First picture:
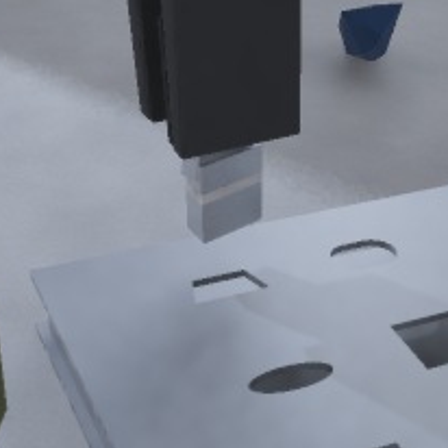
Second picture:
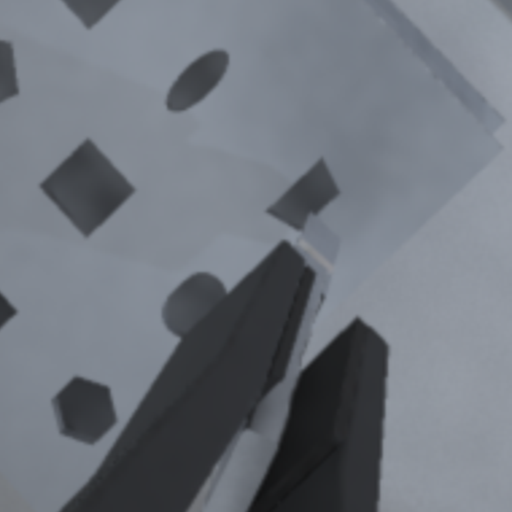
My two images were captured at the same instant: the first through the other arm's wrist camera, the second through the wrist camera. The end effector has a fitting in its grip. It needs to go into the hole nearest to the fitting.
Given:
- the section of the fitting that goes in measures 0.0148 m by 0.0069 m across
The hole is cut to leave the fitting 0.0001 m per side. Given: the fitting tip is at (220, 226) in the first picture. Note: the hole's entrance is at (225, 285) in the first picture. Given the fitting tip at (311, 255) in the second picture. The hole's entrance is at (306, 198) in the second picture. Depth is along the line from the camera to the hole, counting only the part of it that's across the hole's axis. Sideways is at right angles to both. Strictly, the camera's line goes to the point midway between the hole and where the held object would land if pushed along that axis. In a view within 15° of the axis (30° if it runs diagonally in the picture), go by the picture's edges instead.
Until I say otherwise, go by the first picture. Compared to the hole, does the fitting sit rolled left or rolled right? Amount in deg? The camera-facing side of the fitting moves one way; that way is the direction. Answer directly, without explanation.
20° right

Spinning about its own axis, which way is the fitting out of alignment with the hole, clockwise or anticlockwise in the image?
It's out anticlockwise.

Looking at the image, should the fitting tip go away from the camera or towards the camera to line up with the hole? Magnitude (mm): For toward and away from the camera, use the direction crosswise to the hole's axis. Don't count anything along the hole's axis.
6 mm towards

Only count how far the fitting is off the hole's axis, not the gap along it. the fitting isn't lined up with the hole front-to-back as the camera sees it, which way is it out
back, away from the camera

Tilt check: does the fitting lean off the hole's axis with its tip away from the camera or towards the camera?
Towards

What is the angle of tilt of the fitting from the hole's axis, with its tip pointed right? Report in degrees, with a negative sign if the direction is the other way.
2

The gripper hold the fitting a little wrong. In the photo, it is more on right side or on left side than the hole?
Left side

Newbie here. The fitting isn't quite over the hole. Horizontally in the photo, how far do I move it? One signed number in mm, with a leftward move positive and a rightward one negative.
-1 mm
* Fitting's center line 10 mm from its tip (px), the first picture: (219, 177)
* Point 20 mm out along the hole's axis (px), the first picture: (226, 193)
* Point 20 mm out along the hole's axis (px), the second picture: (275, 258)
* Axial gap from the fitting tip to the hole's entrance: 9 mm
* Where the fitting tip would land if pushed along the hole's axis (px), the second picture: (323, 227)
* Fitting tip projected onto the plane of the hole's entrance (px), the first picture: (220, 267)
